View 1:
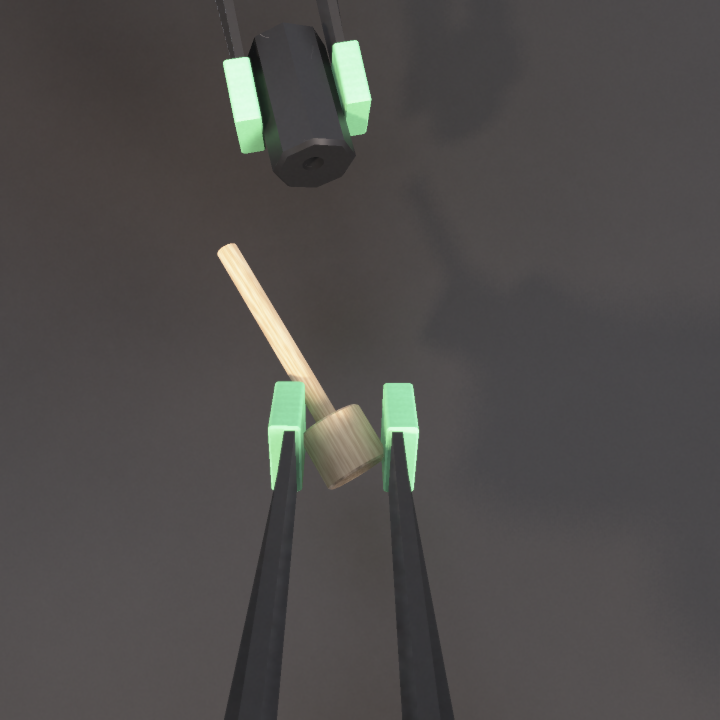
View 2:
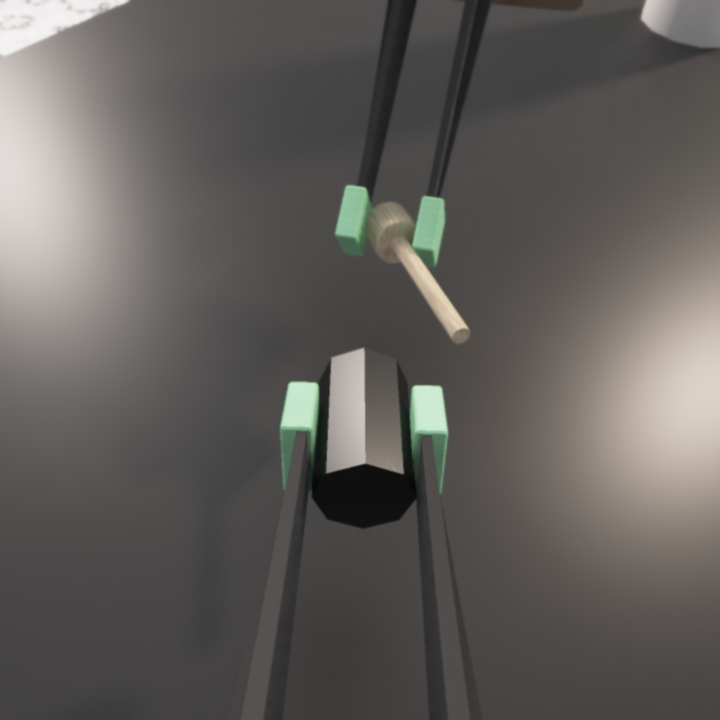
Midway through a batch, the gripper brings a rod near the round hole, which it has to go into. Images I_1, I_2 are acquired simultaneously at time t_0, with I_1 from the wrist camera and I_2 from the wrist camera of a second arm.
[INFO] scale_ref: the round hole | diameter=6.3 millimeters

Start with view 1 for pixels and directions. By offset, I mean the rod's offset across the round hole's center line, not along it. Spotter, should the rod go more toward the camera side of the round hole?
Yes
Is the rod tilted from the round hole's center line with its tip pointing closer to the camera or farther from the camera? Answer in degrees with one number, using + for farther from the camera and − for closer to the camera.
-1
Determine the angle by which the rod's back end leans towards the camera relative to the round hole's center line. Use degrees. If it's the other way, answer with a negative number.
-1
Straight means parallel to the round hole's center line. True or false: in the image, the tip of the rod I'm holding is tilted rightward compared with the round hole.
False
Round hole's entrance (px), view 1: [313, 163]
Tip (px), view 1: [227, 250]
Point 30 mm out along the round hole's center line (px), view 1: [337, 257]
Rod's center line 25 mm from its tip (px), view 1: [271, 324]
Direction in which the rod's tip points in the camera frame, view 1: [-0.51, -0.83, 0.22]
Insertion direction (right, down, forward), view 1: [-0.24, -0.93, 0.28]
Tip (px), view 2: [461, 336]
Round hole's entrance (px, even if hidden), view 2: [365, 373]
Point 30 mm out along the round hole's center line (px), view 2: [364, 308]
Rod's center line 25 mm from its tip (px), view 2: [430, 290]
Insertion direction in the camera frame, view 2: [0.00, 0.66, -0.75]
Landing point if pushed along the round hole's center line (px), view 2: [469, 381]
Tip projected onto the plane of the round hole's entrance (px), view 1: [213, 187]
